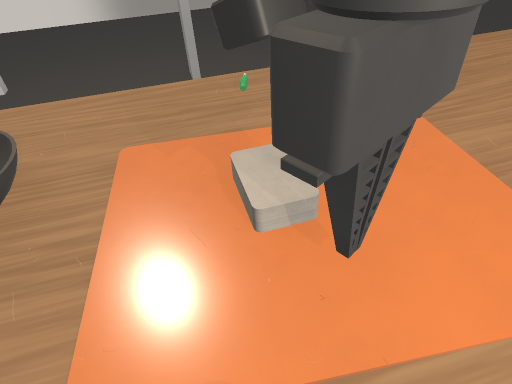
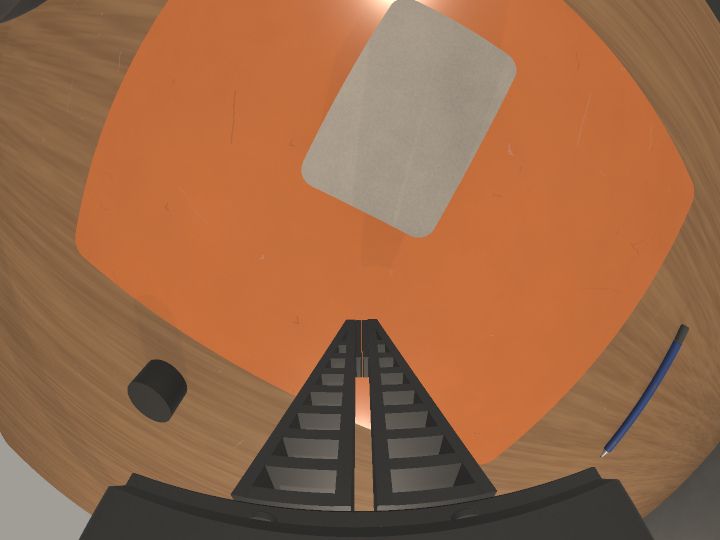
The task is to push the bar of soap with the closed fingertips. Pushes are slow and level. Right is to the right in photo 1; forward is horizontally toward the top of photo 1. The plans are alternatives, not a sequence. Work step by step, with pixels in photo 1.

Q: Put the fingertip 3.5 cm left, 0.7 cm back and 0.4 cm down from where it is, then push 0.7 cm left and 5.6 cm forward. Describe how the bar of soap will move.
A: Center of mass: (271, 183)
Path: (292, 264) to (276, 205)
The line of the push goes through the center of mass.
That leaves almost no lever to turn it.
Answer: It slides along with almost no turn.

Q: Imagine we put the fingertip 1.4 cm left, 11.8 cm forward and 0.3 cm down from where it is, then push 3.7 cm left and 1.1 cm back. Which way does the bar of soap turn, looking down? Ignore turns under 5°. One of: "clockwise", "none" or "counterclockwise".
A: Center of mass: (271, 183)
Path: (304, 151) to (262, 160)
Looking along the push, its line passes 3.4 cm right of the center of mass.
Pushing on the right turns it counterclockwise.
Answer: counterclockwise

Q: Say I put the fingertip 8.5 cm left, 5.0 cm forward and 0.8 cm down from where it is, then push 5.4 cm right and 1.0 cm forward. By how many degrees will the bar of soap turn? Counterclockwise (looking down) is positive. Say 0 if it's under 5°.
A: Center of mass: (271, 183)
Path: (220, 209) to (290, 197)
Looking along the push, its line passes 1.6 cm right of the center of mass.
Pushing on the right turns it counterclockwise.
Answer: 46
